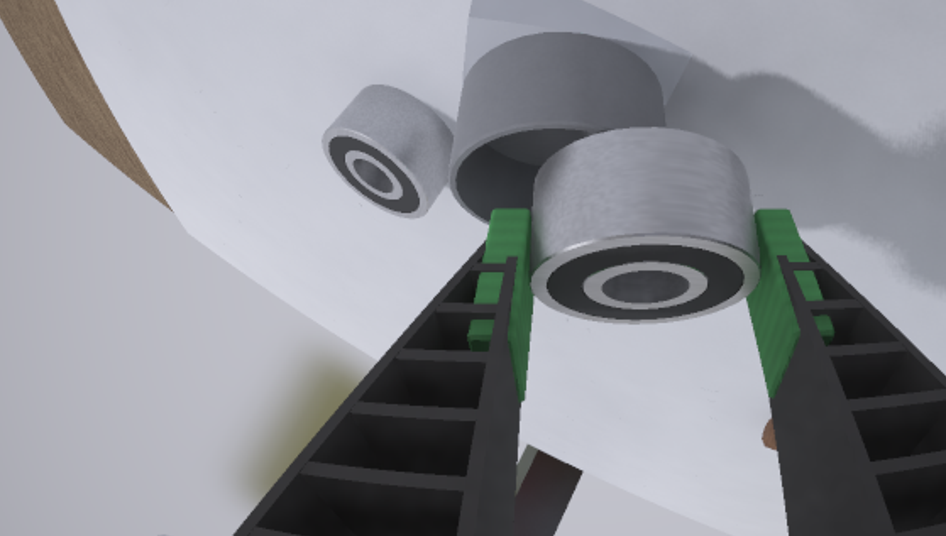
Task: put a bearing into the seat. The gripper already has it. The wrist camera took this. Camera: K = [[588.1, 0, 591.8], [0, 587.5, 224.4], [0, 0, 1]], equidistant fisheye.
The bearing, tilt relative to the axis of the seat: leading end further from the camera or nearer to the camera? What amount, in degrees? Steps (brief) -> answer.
If it were straight, the bearing would be seen about 59° from end-on
It's seen about 59° from end-on
Its tail end leans 59 - 59 = 0°
So: 0°
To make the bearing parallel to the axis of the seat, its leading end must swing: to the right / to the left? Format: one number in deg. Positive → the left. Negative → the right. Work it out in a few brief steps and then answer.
Leading end at (641, 192)
10 mm back along its center line: (643, 247)
If it were straight, that would be at (643, 247)
The difference has a component of 0.0 px to the left
At about 6.39 px/mm, that's 0.0 / 6.39 = 0.0 mm
Its tail end leans asin(0.0 / 10) = 0° that way
So: 0
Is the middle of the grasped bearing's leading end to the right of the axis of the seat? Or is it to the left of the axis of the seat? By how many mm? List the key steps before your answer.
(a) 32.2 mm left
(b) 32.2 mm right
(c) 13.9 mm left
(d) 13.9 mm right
Leading end at (641, 192), seat at (558, 191)
Gap along the axis ≈ 3.0 mm
Pushed straight in, it lands at (640, 177)
Its miss has a component of 82.0 px to the right
Scale that way ≈ 5.9 px/mm
Offset = 82.0 / 5.9 = 13.9 mm
So: d
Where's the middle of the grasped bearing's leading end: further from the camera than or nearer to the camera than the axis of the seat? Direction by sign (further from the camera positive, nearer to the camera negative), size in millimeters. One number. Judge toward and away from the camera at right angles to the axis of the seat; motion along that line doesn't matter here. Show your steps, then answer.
Leading end at (641, 192), seat at (558, 191)
Gap along the axis ≈ 3.0 mm
Pushed straight in, it lands at (640, 177)
Its miss has a component of 14.0 px nearer to the camera
Scale that way ≈ 3.13 px/mm
Offset = 14.0 / 3.13 = 4.5 mm
So: -4.5
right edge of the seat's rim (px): (662, 191)
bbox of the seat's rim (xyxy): [456, 128, 662, 238]
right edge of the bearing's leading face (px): (745, 192)
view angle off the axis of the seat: 59°
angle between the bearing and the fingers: 21°
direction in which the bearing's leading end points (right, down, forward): [0.00, -0.88, 0.47]
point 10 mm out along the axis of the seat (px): (557, 243)
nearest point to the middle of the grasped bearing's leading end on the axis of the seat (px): (558, 206)
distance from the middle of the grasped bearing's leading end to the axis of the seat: 14.6 mm
